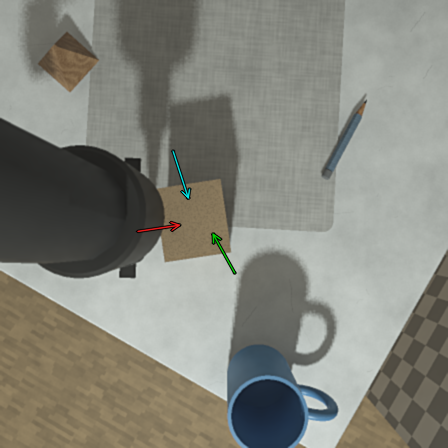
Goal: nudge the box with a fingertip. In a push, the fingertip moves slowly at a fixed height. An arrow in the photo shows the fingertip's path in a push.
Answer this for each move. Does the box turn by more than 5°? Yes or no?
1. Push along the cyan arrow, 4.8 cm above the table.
No
